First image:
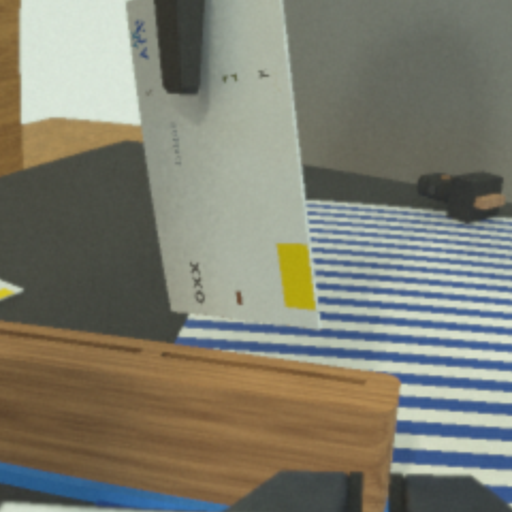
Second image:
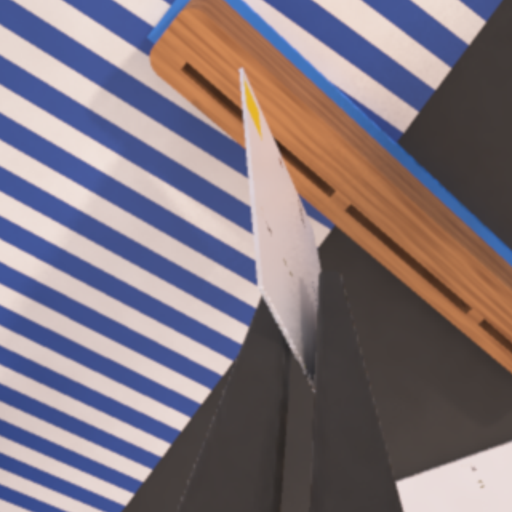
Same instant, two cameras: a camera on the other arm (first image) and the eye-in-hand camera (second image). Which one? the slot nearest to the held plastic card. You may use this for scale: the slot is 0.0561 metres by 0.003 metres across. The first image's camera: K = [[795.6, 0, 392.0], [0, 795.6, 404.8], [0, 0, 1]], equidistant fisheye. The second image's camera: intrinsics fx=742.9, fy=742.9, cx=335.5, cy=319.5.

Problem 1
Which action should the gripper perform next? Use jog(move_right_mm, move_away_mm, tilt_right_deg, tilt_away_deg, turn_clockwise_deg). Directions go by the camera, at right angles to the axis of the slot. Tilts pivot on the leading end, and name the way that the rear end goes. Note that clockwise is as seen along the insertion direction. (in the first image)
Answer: jog(5.7, 0.5, 10, -8, -28)

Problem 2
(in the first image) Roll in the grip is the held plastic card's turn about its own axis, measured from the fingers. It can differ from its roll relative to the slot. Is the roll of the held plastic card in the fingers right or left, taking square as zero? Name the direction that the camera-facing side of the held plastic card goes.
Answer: Right
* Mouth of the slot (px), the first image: [260, 367]
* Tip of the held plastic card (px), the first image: [239, 319]
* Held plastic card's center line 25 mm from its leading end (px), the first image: [224, 223]
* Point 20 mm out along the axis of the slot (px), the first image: [262, 297]
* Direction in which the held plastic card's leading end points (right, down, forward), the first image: [0.09, 0.91, 0.40]
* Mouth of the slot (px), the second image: [262, 133]
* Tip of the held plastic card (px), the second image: [279, 156]
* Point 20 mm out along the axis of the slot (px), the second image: [258, 156]
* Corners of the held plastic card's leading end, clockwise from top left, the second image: [241, 73], [244, 72], [311, 226], [309, 227]
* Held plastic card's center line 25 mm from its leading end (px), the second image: [287, 207]
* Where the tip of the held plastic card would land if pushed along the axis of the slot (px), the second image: [280, 140]
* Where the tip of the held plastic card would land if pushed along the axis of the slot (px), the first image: [239, 368]
